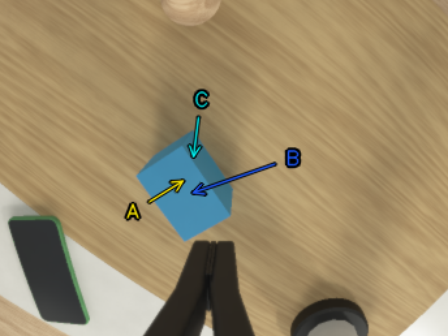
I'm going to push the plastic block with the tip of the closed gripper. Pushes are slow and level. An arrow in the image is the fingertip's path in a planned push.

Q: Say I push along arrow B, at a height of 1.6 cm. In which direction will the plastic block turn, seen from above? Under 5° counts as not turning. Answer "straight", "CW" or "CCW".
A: CW
